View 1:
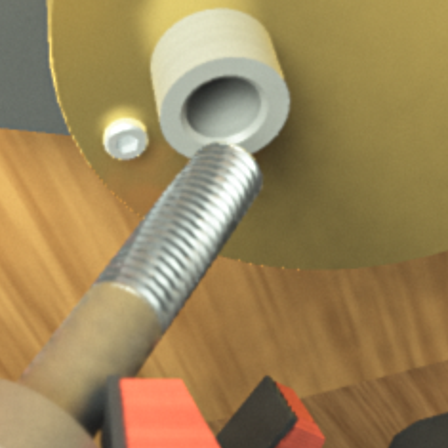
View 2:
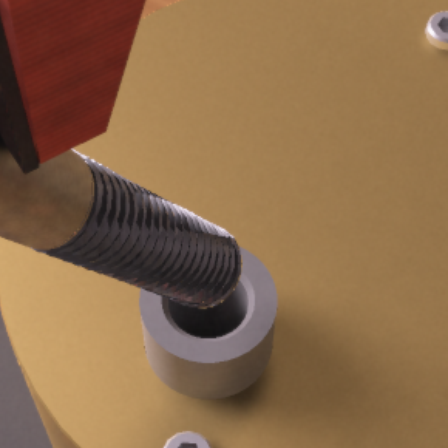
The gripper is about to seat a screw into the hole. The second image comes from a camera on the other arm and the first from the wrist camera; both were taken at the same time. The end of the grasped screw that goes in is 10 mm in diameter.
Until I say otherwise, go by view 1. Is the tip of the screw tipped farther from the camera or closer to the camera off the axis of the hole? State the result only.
Farther

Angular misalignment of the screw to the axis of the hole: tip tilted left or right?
Right

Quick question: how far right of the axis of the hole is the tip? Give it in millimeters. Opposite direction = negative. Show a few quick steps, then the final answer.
Tip at (227, 173), hole at (224, 111)
Gap along the axis ≈ 11.5 mm
Pushed straight in, it lands at (214, 120)
Its miss has a component of 11.4 px left
Scale that way ≈ 7.45 px/mm
Offset = 11.4 / 7.45 = 1.5 mm
So: -1.5
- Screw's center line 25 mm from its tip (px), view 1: (145, 285)
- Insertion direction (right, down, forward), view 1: [0.00, -0.71, 0.71]
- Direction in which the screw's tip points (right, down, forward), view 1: [0.51, -0.58, 0.63]
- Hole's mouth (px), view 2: (208, 299)
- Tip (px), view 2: (206, 268)
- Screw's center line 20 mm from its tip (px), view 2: (114, 227)
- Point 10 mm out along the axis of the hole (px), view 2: (208, 261)
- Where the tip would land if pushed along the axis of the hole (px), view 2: (206, 312)
